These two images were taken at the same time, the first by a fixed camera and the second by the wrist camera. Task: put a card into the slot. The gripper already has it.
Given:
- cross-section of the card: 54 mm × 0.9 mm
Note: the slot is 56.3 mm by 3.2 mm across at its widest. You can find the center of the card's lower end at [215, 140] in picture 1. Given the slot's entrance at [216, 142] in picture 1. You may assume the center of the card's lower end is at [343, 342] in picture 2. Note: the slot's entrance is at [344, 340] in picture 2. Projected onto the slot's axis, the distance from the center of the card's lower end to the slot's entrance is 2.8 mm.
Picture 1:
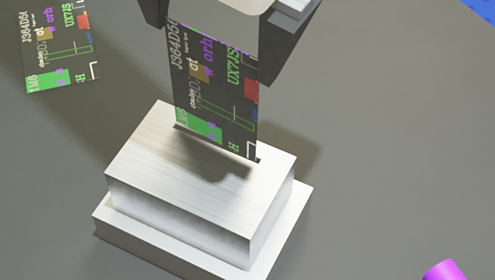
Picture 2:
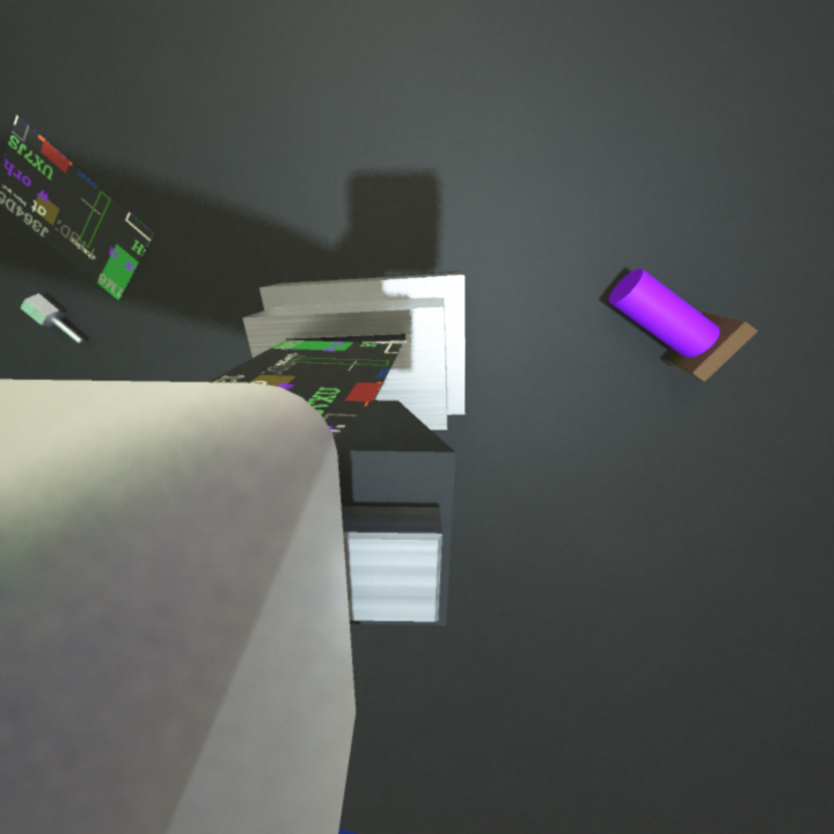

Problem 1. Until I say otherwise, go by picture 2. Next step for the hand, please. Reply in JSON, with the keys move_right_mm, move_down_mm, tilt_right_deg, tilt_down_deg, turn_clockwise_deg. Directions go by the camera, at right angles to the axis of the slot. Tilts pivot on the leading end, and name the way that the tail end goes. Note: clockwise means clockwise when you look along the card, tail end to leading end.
{"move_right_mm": 0.0, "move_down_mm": -0.7, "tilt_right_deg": 0, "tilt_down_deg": 0, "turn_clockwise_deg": -4}
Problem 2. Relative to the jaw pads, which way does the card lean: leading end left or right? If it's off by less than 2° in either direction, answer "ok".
right
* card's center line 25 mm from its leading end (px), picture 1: [214, 114]
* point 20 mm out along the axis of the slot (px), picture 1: [215, 122]
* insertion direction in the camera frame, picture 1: [-0.01, 0.58, 0.82]
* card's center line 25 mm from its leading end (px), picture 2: [326, 357]
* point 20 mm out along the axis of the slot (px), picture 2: [331, 350]
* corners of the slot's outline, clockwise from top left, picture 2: [285, 339], [405, 333], [405, 341], [286, 345]
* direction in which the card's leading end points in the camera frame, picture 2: [0.08, -0.41, 0.91]
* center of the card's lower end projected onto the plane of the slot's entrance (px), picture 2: [344, 341]
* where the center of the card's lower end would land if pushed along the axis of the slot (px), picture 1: [215, 143]
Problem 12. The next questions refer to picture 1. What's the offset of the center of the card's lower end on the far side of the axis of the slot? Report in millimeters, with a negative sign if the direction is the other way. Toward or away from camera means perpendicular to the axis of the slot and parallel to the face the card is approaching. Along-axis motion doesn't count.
-1
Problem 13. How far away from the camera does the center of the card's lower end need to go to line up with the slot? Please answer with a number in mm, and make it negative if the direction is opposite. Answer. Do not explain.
1
